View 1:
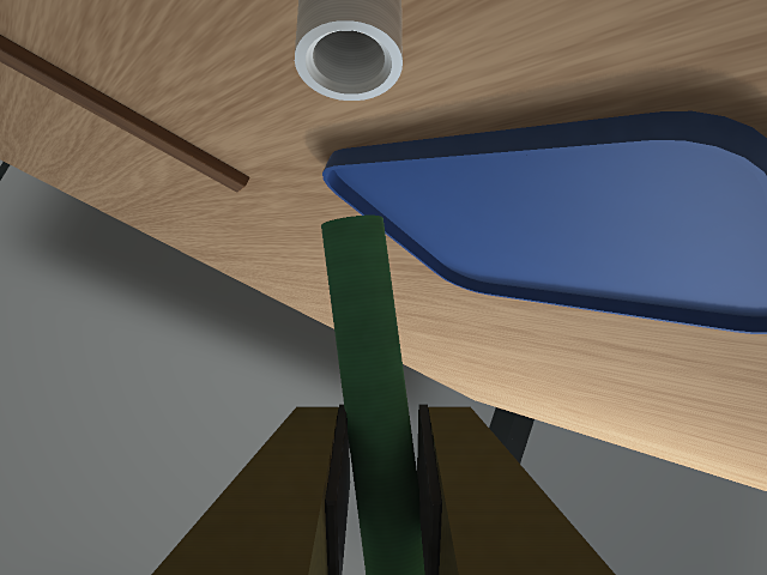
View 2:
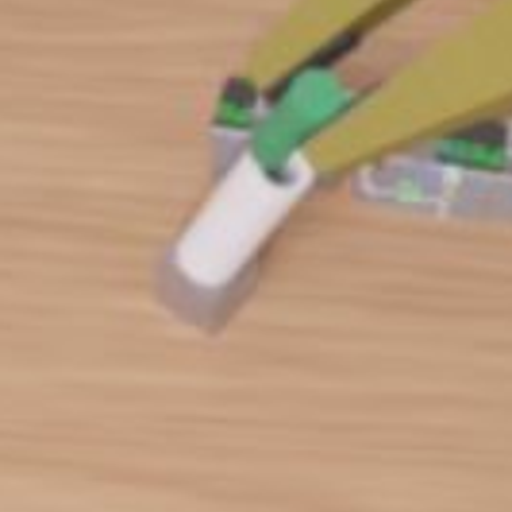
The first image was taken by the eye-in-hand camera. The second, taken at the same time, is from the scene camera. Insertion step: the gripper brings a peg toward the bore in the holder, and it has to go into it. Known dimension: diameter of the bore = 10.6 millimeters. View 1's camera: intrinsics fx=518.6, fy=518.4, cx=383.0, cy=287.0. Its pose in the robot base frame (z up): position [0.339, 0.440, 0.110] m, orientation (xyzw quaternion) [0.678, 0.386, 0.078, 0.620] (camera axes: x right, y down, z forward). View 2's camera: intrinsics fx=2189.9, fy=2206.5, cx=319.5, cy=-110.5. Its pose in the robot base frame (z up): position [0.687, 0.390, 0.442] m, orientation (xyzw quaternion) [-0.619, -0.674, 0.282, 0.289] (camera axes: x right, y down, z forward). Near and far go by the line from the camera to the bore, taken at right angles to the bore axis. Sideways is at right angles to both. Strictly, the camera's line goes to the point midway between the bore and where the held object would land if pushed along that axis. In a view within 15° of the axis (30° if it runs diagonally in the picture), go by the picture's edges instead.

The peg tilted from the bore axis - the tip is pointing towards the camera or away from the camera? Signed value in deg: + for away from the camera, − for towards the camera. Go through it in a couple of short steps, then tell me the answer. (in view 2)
If it were straight, the peg would be seen about 33° from end-on
It's seen about 14° from end-on
Its rear end leans 33 - 14 = 19° towards the camera, so its tip points away from the camera
=> 19
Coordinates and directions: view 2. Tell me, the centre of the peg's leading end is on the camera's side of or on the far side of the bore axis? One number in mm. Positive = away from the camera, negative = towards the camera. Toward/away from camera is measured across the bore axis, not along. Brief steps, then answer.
View 2: tip at (270,147), bore at (282,162)
View 1: tip at (352,222), bore at (348,64)
Let g be the gap along the axis, d the offset away from view 2's camera, and s the offset to the right in view 2
s ≈ -4.0 mm
In view 2 it looks 0.9 mm out along the axis: 0.54 g + 0.84 d + 0.01 s = 0.9
In view 1 it looks 22.5 mm out along the axis: 0.73 g - 0.61 d - 0.29 s = 22.5
Solving: g = 19.6 mm, d = -11.5 mm
=> -11.5
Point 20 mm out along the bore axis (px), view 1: (345,184)
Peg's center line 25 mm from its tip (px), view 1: (373,382)
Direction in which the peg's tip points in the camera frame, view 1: [-0.13, -0.99, 0.04]
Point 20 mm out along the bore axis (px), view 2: (312,122)
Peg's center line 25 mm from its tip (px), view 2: (290,124)
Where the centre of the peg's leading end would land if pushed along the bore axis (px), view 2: (241,185)
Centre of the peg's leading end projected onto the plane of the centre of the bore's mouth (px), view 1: (354,117)
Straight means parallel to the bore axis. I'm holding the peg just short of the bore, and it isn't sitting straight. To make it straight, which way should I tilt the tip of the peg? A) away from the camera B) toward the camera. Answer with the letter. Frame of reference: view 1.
A
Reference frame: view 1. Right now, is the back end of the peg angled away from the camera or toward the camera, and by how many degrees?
Away from the camera, 17 degrees
